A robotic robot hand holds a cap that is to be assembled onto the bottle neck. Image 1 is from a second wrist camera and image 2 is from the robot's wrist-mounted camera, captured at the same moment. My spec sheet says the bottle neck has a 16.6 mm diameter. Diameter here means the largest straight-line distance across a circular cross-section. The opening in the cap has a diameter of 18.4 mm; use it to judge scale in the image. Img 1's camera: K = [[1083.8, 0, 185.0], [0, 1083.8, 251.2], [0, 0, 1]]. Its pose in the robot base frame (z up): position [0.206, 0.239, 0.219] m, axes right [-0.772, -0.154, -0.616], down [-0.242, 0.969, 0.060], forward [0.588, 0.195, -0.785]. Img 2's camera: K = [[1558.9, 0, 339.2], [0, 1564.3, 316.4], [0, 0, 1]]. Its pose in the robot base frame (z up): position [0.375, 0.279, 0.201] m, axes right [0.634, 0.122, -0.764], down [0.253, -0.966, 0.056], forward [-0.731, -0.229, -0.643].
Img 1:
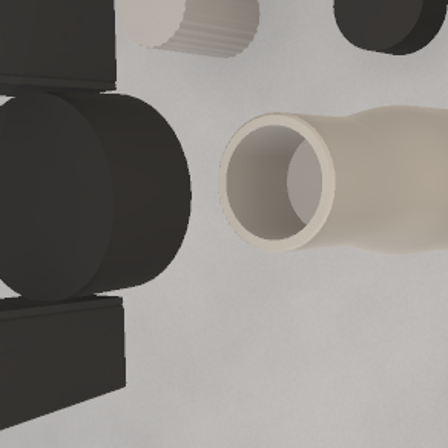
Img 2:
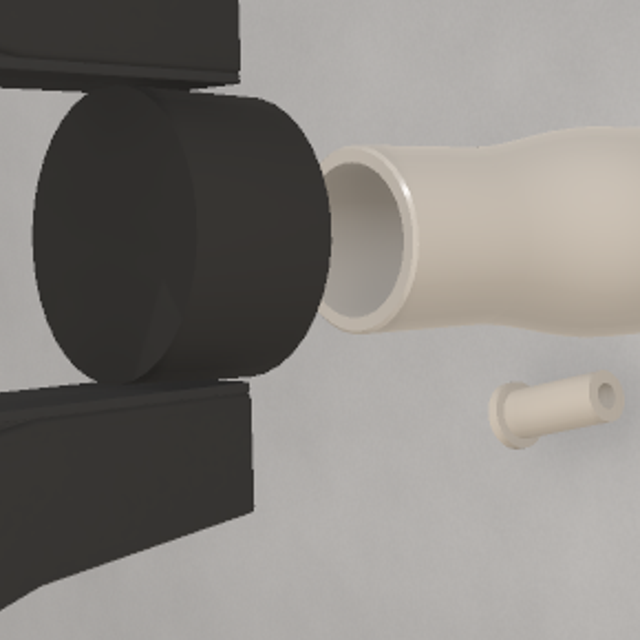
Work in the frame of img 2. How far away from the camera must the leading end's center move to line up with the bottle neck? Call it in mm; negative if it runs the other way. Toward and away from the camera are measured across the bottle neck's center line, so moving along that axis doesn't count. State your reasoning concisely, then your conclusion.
Img 2: leading end at (242, 237), bottle neck at (351, 240)
Img 1: leading end at (117, 191), bottle neck at (272, 182)
Let g be the gap along the axis, d the offset away from img 2's camera, and s the offset downward in img 2
s ≈ -0.5 mm
In img 2 it looks 8.2 mm out along the axis: 0.76 g + 0.65 d = 8.2
In img 1 it looks 16.9 mm out along the axis: 0.55 g - 0.83 d + 0.01 s = 16.9
Solving: g = 18.0 mm, d = -8.4 mm
Answer: 8.4
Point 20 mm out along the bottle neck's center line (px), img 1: (165, 184)
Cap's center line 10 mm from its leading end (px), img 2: (132, 235)
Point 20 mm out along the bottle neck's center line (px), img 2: (160, 246)
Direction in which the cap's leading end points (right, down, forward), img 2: [0.75, -0.02, 0.66]
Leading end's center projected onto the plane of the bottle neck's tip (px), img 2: (416, 232)
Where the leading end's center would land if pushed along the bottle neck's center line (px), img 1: (215, 188)

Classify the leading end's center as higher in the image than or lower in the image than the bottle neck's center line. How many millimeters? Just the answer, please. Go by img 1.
Lower, 0.6 mm

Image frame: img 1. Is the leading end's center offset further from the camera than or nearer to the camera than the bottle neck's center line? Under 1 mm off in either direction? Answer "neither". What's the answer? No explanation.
Further

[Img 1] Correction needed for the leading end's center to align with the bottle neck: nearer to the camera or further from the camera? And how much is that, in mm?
Nearer, 8.3 mm
